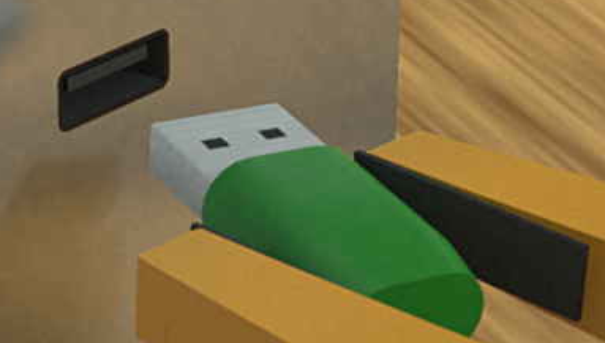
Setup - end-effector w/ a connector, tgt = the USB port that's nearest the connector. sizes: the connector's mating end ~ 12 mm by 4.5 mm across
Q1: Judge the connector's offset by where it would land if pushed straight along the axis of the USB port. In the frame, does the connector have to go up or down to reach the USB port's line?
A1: It has to go up in the frame.

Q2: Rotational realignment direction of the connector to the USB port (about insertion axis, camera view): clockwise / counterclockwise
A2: counterclockwise

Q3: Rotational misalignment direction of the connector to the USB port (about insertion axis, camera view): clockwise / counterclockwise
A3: clockwise

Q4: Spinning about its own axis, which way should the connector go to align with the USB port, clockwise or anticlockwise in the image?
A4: It should go anticlockwise.

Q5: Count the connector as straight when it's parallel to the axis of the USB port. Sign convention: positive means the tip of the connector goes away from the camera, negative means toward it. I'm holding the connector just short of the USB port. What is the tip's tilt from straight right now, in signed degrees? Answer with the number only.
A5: 17

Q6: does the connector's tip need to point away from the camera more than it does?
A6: no

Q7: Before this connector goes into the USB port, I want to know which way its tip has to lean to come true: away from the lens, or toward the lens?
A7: Toward the lens

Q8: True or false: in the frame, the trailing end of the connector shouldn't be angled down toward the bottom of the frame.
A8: True

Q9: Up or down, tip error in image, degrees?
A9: Up 11°

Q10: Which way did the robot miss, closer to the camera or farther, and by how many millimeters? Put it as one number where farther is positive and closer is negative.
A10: -1.3 mm

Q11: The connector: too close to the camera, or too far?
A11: Too close
